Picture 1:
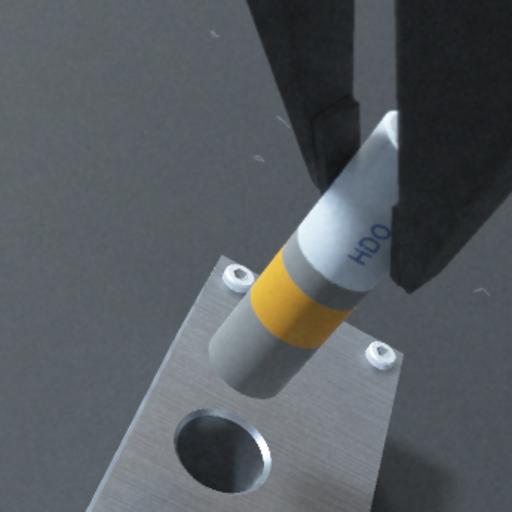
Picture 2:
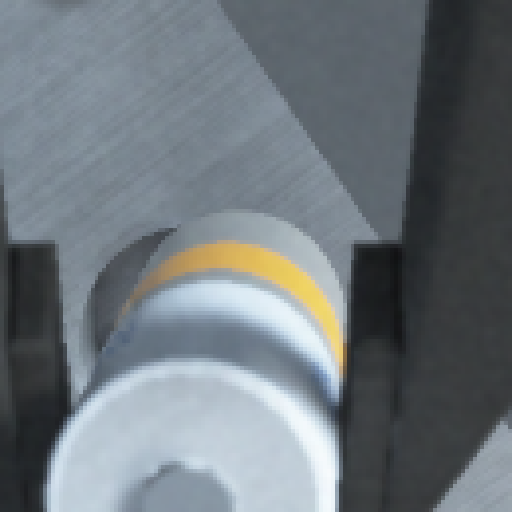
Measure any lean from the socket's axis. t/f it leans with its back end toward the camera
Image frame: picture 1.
false
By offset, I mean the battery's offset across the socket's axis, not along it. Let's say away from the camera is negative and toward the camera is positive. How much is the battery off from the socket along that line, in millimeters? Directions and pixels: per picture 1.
+2.0 mm
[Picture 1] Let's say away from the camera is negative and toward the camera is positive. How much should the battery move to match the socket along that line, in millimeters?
-2.0 mm
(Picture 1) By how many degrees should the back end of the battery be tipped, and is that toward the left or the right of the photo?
5.1°, toward the left.
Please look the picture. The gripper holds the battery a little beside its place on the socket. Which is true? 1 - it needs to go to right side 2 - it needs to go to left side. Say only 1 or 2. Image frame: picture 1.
1
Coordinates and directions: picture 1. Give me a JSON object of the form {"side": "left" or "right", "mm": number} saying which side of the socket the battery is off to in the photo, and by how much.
{"side": "left", "mm": 4.9}
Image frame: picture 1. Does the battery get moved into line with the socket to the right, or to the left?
right
